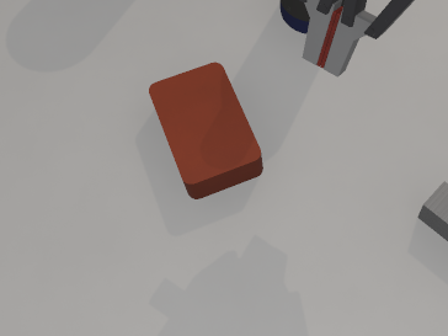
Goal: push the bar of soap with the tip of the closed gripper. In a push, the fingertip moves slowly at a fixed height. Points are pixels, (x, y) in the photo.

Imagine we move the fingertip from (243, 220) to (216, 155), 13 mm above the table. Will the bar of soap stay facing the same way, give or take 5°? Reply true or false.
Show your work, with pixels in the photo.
In the photo, it goes mostly up.
The center of mass is at (206, 129).
The push's line passes through the center of mass.
Pushing up, through the center of mass, slides it with almost no turn.
Answer: true
